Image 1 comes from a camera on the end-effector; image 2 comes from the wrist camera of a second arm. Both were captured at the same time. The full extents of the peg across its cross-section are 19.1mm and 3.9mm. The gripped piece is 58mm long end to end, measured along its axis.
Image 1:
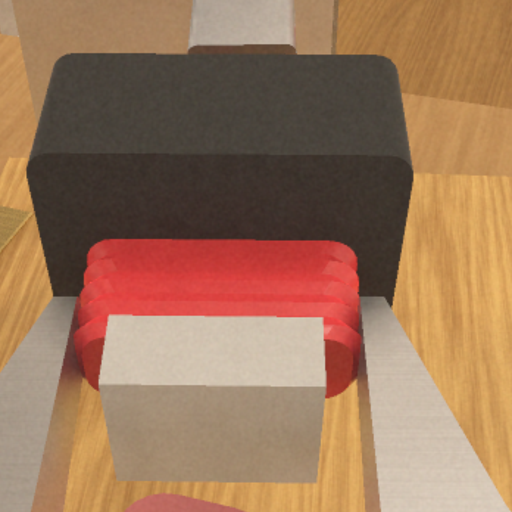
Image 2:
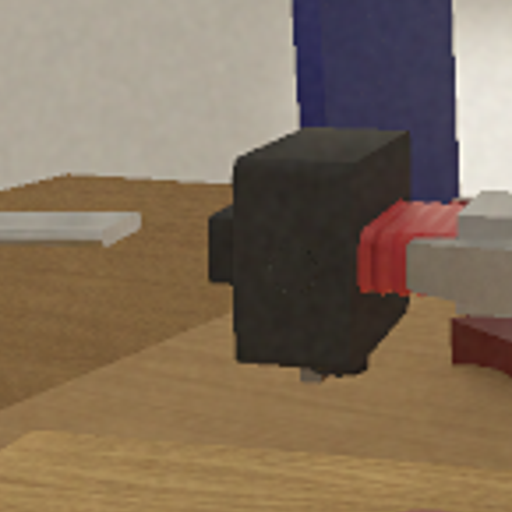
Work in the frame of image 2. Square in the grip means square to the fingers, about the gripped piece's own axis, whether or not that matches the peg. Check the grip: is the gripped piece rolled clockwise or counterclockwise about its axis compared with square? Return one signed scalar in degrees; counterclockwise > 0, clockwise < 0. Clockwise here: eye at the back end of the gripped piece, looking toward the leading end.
-1

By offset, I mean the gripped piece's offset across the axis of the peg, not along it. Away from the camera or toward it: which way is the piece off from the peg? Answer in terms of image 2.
toward

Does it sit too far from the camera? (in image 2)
No.

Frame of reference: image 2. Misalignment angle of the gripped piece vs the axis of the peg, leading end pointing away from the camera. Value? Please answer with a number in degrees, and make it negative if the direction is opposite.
0

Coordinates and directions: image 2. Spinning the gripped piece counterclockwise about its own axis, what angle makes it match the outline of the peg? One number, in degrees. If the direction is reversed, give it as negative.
1
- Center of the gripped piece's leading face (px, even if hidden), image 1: (228, 139)
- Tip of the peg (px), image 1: (241, 55)
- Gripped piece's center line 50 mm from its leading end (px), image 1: (217, 382)
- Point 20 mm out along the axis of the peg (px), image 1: (240, 117)
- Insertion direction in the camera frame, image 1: [0.01, -0.74, 0.67]
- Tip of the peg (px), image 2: (122, 228)
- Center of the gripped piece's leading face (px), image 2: (234, 234)
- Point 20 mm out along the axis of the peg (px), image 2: (213, 229)
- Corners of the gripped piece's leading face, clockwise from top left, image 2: (207, 215), (257, 189), (258, 251), (208, 284)
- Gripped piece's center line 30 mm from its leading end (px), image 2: (379, 243)
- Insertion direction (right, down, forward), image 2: [-0.97, 0.01, 0.26]
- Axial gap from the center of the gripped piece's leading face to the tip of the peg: 25.1 mm
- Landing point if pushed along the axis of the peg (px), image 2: (118, 234)
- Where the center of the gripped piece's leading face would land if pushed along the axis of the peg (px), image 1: (231, 59)

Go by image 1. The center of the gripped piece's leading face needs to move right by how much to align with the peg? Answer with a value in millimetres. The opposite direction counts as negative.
1.7

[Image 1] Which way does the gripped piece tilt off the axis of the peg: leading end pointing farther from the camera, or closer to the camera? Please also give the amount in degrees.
Closer, 3°

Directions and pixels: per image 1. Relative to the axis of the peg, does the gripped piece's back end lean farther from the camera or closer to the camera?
Farther
